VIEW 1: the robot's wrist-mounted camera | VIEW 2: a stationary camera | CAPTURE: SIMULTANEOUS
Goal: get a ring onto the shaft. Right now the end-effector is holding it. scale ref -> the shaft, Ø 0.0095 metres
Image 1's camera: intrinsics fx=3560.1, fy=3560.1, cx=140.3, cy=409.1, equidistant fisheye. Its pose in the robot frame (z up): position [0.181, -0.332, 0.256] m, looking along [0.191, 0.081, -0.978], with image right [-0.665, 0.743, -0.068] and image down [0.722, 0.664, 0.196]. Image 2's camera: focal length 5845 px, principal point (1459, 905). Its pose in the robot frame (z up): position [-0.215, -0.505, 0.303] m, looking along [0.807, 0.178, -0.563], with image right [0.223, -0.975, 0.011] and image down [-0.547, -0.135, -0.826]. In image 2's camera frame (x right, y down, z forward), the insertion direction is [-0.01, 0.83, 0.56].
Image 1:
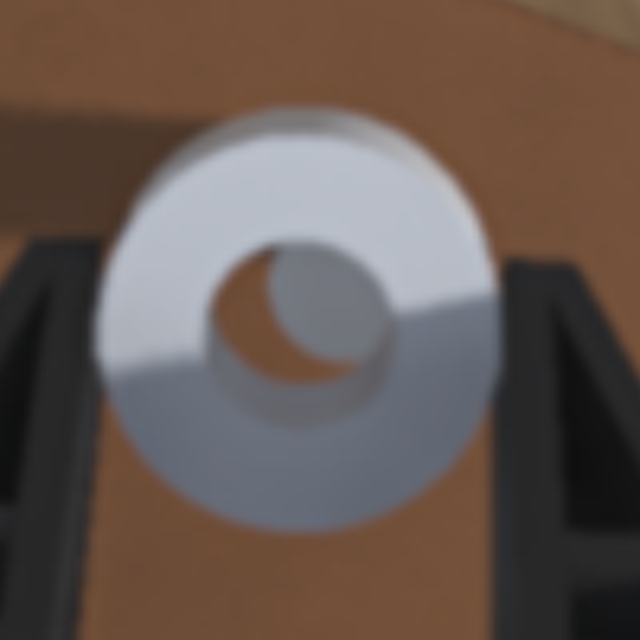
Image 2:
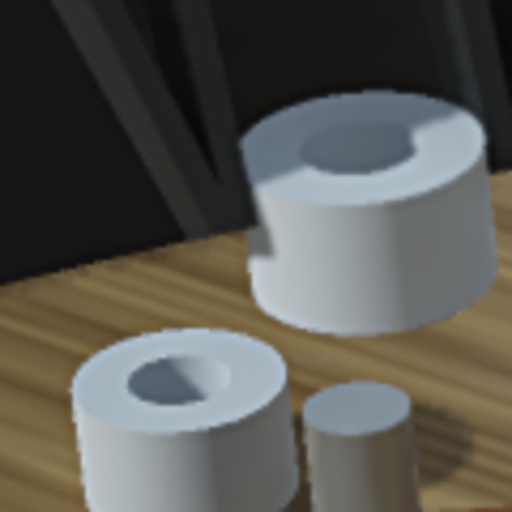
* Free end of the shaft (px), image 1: (348, 285)
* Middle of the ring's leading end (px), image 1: (301, 294)
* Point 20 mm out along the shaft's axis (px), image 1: (344, 344)
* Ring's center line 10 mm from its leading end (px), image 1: (300, 326)
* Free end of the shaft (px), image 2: (356, 408)
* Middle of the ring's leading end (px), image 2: (376, 278)
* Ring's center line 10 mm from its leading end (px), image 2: (363, 176)
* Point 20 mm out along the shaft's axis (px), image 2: (334, 207)
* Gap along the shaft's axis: 0.0131 m
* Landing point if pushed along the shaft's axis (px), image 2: (389, 409)
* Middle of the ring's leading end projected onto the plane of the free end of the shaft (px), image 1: (306, 259)

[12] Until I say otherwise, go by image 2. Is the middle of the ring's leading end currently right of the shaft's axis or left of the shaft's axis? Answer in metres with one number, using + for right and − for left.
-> +0.0029

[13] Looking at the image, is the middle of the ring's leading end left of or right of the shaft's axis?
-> Right

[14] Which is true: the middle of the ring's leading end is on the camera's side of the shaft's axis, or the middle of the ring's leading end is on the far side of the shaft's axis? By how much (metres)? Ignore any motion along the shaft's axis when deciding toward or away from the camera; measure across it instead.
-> Camera's side, 0.0007 m
